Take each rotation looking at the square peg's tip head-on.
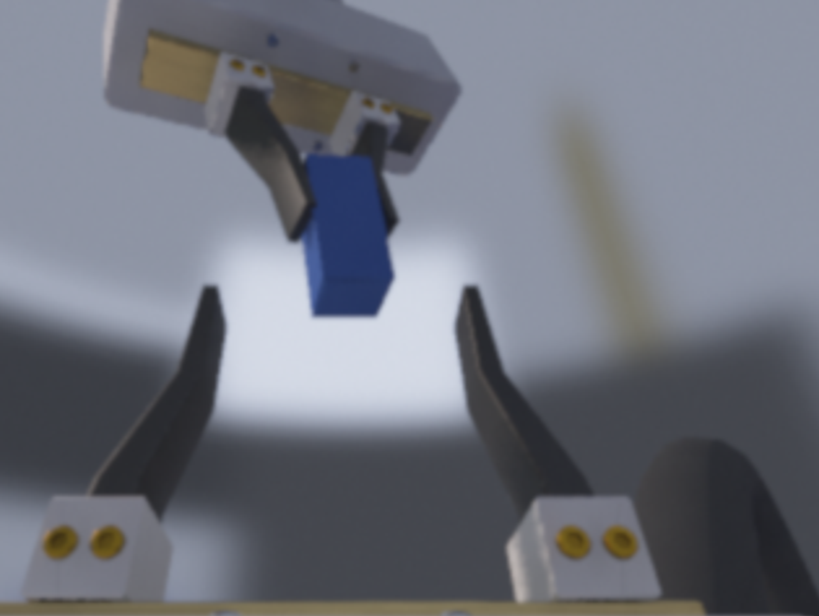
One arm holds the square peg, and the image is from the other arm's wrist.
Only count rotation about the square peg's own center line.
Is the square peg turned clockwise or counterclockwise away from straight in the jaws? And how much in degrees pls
15° counterclockwise
